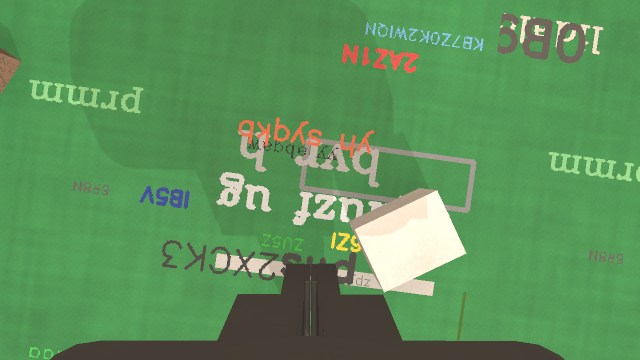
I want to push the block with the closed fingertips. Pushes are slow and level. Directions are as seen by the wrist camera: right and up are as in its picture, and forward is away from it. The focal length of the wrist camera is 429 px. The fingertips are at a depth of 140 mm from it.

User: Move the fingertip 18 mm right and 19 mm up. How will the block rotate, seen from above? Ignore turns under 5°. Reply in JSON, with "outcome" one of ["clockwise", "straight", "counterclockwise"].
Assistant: {"outcome": "clockwise"}
